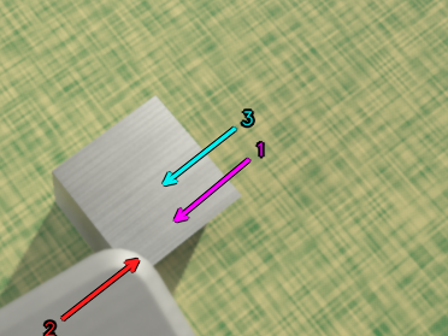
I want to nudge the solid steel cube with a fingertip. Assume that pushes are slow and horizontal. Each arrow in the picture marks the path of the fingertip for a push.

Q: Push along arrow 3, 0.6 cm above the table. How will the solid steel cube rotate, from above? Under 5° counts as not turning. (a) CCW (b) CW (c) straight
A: c

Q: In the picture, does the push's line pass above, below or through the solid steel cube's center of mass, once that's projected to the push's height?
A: Through it

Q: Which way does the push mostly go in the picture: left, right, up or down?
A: left

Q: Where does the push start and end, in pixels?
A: From (234, 128) to (165, 183)
